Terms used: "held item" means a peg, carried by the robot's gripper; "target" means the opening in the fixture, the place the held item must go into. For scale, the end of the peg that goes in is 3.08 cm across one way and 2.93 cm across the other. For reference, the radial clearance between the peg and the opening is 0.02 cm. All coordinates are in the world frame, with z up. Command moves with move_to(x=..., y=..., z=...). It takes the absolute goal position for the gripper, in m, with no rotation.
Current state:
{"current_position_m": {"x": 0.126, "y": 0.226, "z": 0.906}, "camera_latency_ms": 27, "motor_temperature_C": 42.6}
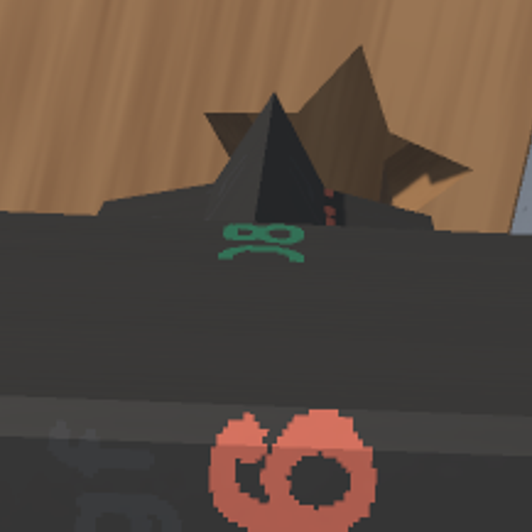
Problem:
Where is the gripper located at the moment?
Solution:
{"x": 0.126, "y": 0.226, "z": 0.906}
